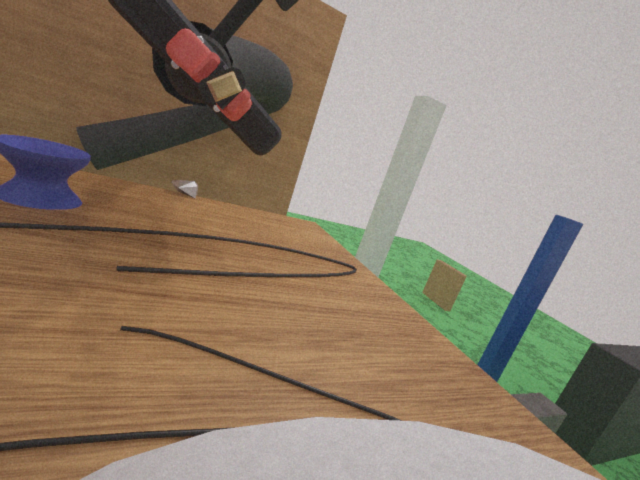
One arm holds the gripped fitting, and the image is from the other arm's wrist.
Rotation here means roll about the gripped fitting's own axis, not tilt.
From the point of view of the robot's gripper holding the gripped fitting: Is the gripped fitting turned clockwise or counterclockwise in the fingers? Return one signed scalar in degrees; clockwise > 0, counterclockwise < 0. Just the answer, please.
-20

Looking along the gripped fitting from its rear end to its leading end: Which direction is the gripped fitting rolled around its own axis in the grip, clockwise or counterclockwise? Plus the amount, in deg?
counterclockwise, 20 deg

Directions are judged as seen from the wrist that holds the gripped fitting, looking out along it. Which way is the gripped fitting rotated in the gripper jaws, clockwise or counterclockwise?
counterclockwise

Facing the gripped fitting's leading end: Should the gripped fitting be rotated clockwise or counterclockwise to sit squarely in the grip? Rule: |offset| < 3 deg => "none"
counterclockwise
